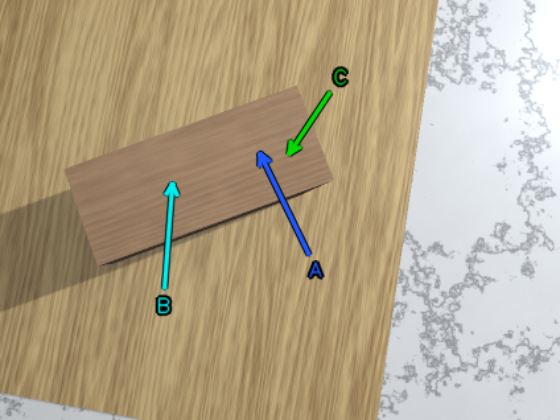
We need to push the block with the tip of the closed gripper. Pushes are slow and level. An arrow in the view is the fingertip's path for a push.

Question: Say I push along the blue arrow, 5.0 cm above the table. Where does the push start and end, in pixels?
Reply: From (308, 253) to (260, 153)

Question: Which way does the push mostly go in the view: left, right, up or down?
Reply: up

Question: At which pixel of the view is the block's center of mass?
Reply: (195, 183)

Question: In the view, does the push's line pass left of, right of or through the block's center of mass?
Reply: Right of it

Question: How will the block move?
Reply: It slides, and turns counterclockwise by about 25° (seen from above).
